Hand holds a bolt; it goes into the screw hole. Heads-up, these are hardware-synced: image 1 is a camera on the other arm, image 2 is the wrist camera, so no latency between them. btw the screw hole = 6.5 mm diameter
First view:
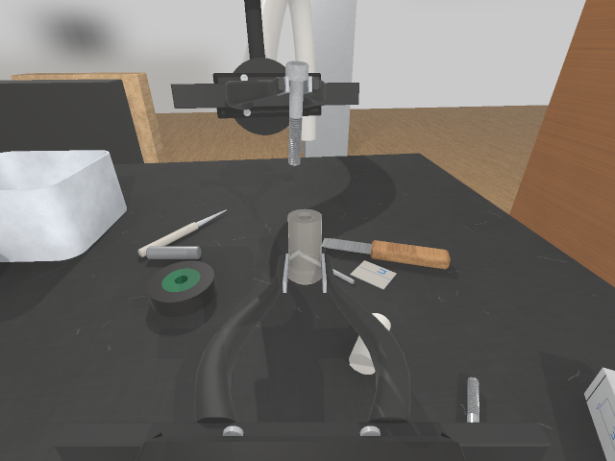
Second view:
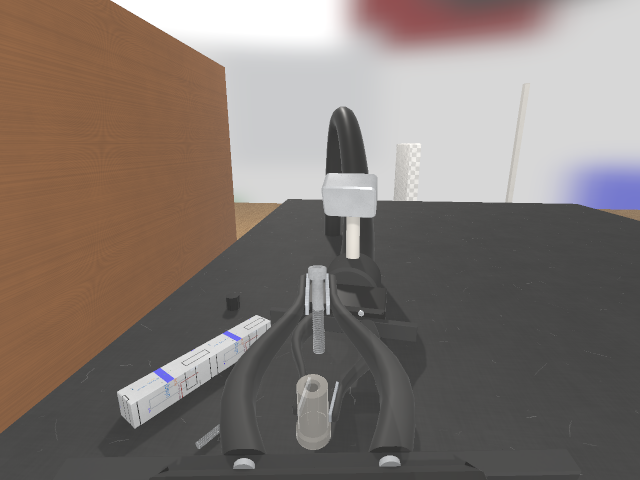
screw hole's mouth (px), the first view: (304, 215)
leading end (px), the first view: (294, 162)
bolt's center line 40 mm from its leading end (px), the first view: (296, 74)
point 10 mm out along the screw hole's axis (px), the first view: (304, 197)
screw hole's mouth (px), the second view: (312, 385)
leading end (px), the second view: (318, 351)
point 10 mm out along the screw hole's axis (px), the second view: (311, 371)
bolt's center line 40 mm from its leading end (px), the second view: (317, 275)
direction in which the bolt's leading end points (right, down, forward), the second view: [0.02, 0.99, 0.10]
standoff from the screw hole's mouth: 27 mm
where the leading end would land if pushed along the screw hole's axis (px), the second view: (319, 392)
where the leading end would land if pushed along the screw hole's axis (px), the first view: (295, 212)

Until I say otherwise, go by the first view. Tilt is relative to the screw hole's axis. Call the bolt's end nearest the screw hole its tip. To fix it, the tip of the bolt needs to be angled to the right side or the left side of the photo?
It needs to be angled to the right side.

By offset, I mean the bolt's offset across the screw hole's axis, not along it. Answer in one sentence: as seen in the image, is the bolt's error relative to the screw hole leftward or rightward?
Its error is leftward.

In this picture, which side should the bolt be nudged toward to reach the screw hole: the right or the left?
It should be nudged toward the right.

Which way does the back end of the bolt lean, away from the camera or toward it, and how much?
Toward the camera, 13 degrees.

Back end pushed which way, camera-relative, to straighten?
Away from the camera.

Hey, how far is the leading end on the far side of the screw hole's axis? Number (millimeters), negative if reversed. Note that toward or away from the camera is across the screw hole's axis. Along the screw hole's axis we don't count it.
4

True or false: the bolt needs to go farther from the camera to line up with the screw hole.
False

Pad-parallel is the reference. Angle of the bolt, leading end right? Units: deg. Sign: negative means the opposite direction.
0
